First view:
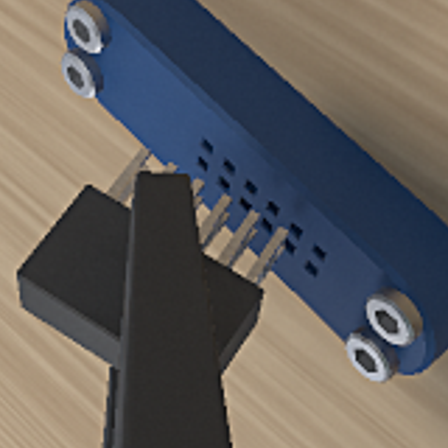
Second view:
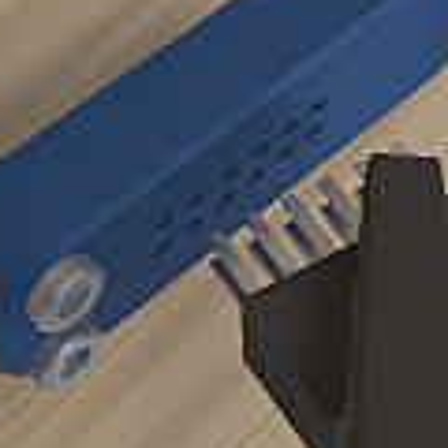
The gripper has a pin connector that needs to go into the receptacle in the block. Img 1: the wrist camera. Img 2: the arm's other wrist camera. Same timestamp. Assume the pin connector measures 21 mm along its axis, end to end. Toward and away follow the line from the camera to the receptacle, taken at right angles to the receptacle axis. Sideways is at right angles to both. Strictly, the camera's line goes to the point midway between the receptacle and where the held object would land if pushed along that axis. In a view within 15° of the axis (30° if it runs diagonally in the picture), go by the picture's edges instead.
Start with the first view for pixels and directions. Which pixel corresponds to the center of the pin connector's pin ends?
[213, 198]
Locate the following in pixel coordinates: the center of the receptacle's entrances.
[258, 206]
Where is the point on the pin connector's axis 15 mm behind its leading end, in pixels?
[136, 302]
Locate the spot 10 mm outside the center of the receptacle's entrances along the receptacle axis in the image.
[193, 255]
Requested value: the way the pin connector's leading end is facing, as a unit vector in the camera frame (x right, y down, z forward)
[0.55, -0.69, 0.46]
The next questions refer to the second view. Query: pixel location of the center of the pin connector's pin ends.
[306, 204]
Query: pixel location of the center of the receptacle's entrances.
[242, 178]
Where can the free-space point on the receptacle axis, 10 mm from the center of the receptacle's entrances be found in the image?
[330, 253]
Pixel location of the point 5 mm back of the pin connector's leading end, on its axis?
[339, 244]
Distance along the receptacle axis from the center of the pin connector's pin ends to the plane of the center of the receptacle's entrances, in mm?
4.5 mm
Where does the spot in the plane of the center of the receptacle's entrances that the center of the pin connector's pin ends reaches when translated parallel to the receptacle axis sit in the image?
[268, 171]
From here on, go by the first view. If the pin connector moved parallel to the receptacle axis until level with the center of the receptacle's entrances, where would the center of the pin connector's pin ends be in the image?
[241, 177]
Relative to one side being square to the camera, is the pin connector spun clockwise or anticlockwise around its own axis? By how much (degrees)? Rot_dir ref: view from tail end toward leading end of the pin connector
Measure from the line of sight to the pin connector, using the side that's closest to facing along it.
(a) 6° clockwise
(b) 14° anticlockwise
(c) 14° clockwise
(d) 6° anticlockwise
b
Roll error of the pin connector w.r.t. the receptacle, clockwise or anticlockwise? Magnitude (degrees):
2° anticlockwise
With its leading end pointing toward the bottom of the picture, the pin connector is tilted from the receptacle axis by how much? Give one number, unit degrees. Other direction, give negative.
-16
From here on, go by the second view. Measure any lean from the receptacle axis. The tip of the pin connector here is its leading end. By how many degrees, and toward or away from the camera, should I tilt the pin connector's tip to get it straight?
13 degrees, toward the camera.
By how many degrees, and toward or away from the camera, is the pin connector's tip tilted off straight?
13 degrees, away from the camera.
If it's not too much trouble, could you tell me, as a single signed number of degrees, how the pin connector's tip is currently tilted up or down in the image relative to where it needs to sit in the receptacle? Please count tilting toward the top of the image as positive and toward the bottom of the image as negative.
+9°
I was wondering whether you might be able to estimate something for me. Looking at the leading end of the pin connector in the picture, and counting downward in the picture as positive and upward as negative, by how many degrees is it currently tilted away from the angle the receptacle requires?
-9°
